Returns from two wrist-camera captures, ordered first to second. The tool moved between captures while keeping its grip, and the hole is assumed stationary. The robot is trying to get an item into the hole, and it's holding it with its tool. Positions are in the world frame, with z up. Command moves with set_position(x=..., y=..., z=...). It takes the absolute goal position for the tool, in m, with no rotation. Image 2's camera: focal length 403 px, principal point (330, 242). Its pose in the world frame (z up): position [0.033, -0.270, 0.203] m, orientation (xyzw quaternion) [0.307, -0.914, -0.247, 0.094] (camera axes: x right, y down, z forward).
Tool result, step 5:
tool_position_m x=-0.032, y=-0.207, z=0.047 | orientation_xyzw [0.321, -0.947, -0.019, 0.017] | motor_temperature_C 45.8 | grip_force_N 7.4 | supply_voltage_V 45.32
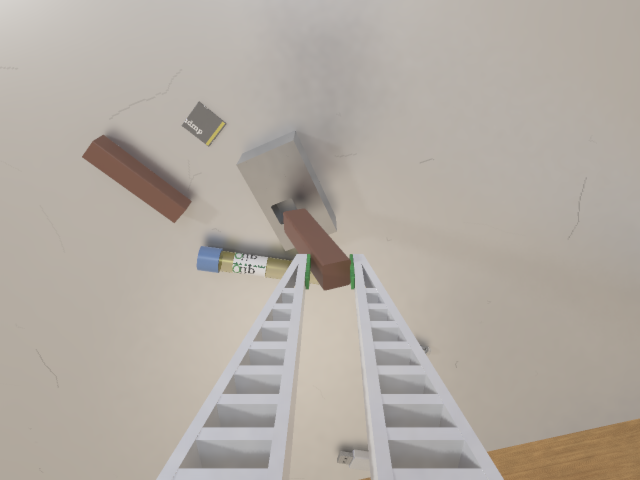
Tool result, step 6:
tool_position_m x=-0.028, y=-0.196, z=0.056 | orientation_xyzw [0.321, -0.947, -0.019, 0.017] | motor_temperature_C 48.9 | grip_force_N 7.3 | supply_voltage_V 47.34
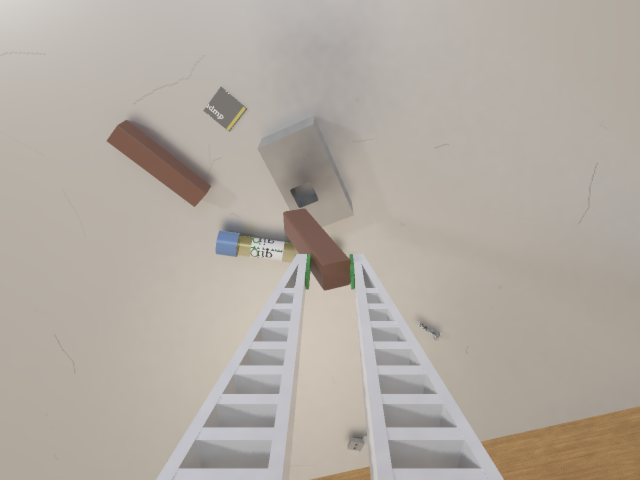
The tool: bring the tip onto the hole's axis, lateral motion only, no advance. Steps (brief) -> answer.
Now at x=-0.028, y=-0.196, z=0.056
Move by x=0.000, y=-0.006, z=0.000
x: -0.028 + 0.000 = -0.028
y: -0.196 - 0.006 = -0.202
z: 0.056 + 0.000 = 0.056
So: set_position(x=-0.028, y=-0.202, z=0.056)
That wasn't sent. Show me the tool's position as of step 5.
x=-0.032, y=-0.207, z=0.047
